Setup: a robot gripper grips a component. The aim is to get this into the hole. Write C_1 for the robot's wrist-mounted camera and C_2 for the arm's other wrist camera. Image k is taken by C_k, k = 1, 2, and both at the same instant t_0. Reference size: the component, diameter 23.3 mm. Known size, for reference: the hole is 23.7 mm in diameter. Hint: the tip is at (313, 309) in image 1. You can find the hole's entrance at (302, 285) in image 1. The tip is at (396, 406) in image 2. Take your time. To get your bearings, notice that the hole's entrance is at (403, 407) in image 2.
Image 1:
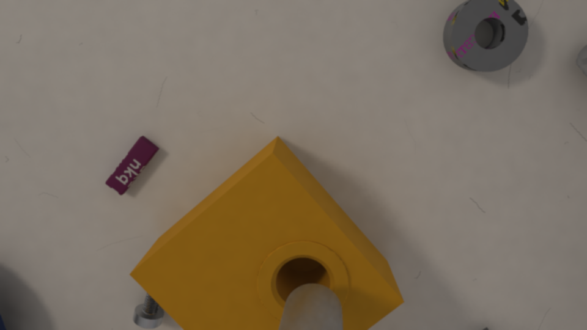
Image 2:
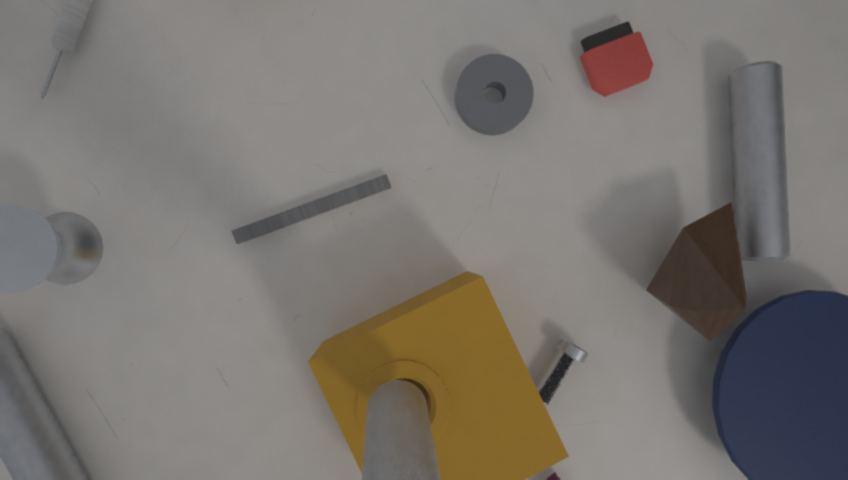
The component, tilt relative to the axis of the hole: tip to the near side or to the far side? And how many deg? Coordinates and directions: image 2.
8° to the near side

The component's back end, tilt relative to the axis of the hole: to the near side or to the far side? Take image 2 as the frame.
Far side

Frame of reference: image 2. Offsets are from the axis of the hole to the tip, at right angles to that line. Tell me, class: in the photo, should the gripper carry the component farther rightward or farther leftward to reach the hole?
It should carry it farther rightward.

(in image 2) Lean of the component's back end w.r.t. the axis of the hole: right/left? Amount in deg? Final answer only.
1° right

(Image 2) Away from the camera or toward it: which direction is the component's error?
Toward the camera.

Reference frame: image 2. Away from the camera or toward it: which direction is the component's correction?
Away from the camera.
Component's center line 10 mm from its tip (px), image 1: (312, 319)
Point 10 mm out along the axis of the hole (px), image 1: (302, 295)
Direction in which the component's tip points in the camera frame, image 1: [0.08, -0.08, 0.99]
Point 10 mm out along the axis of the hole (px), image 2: (404, 415)
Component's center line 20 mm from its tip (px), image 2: (398, 432)
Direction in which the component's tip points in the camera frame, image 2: [-0.08, -0.13, 0.99]
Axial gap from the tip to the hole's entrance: 13.9 mm
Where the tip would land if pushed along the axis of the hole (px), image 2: (396, 395)
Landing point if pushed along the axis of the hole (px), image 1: (312, 294)

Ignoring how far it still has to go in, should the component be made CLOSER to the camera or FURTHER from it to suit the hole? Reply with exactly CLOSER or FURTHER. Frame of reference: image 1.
CLOSER

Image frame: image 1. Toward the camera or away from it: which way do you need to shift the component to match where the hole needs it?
Toward
